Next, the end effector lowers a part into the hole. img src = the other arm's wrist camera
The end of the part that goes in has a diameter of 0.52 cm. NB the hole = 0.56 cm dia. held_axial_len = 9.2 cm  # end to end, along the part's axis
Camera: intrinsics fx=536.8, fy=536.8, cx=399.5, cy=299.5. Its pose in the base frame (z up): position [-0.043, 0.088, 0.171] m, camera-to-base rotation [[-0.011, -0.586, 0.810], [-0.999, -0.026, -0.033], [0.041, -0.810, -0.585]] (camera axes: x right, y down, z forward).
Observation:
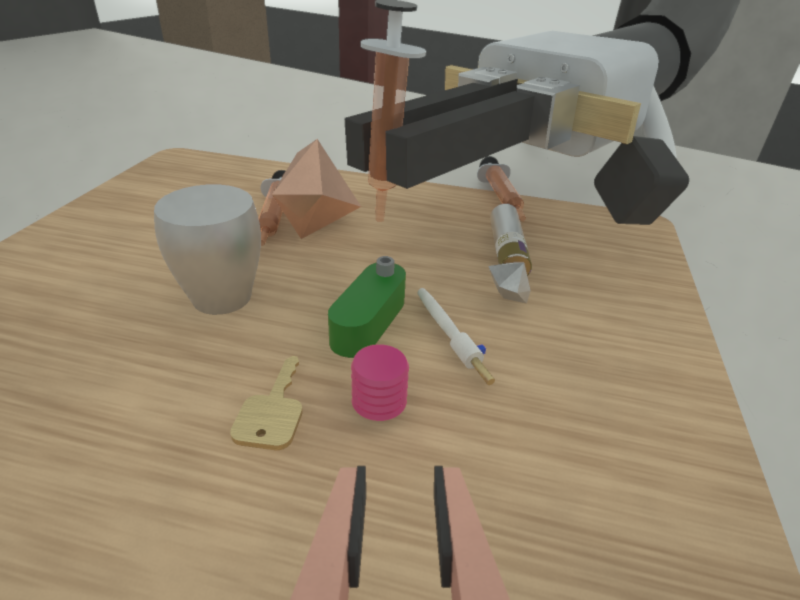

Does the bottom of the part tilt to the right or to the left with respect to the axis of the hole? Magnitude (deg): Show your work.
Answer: Bottom at (379, 220)
50 mm back along its center line: (387, 115)
If it were straight, that would be at (381, 114)
The difference has a component of 6.1 px to the right
At about 2.35 px/mm, that's 6.1 / 2.35 = 2.6 mm
Its upper end leans asin(2.6 / 50) = 3° that way, so its bottom points to the left
Answer: Left, 3 degrees
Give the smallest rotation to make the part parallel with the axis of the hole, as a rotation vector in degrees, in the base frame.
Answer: [-3, 1, 0]
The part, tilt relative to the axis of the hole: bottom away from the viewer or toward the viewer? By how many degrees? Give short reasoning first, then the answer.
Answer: If it were straight, the part would be seen about 63° from end-on
It's seen about 62° from end-on
Its upper end leans 63 - 62 = 1° toward the viewer, so its bottom points away from the viewer
Answer: Away, 1 degree
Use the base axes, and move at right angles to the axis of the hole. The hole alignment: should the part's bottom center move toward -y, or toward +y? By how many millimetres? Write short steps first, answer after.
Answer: Move to the right ≈ 3.4 mm, along [0.00, -1.00, 0.00]
Move away from the viewer ≈ 3.8 mm, along [1.00, 0.00, 0.00]
y: 3.4 × -1.0 + 3.8 × 0.0 = -3.4 mm
Answer: -y, 3.4 mm
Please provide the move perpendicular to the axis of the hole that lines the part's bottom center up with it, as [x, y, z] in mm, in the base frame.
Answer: [3.8, -3.4, 0.0]
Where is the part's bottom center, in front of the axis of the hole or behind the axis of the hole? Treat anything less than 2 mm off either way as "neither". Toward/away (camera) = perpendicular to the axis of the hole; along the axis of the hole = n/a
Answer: In front
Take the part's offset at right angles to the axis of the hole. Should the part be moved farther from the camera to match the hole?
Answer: Yes
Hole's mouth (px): (385, 260)
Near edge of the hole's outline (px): (385, 263)
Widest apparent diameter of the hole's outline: 11 px
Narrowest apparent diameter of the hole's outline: 6 px
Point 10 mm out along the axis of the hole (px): (385, 243)
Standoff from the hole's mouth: 24.9 mm
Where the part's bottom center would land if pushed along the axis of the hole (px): (378, 264)
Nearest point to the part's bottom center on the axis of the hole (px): (386, 216)
